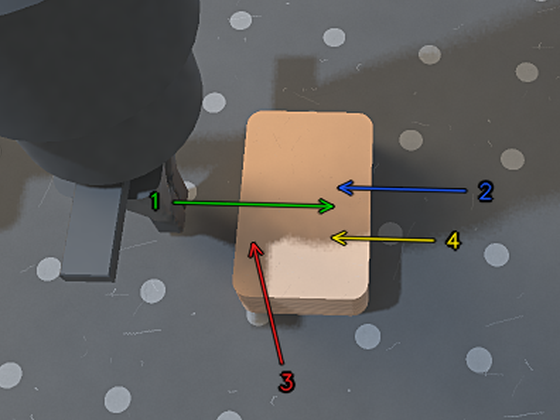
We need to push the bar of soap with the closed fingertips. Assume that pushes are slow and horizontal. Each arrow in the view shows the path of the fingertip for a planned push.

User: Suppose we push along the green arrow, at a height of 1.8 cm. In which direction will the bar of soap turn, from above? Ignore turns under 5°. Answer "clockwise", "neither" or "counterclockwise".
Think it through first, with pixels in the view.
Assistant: The push goes from [174, 202] to [331, 206].
In the view, it goes mostly right.
The center of mass is at [307, 211]. Projected to the push's height, it's at [306, 205].
The push's line passes through the center of mass.
Pushing right, through the center of mass, slides it with almost no turn.
Answer: neither
